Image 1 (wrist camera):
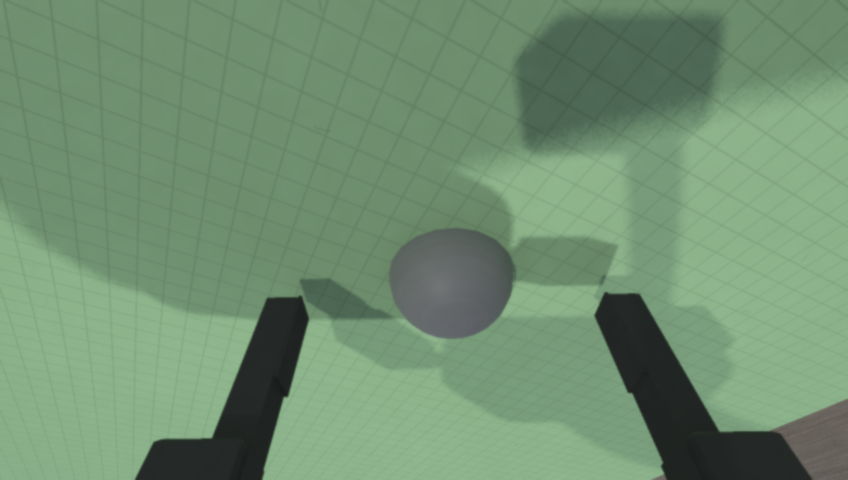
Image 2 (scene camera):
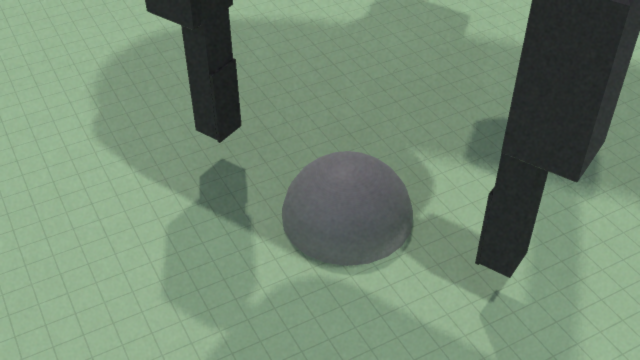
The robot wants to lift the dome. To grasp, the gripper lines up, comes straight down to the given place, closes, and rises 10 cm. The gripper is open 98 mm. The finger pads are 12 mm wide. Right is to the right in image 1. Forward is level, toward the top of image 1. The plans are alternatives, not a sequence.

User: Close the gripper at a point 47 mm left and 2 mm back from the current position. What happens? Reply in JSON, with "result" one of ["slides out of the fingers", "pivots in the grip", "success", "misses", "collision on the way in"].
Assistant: {"result": "collision on the way in"}

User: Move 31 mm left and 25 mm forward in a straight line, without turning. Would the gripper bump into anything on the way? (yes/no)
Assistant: no
